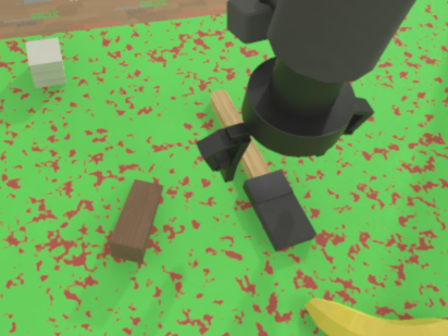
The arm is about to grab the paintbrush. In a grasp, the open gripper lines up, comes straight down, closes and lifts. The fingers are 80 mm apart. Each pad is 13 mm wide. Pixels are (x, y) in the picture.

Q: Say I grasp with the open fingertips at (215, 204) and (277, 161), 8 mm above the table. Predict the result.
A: It's held firmly, and lifts cleanly.
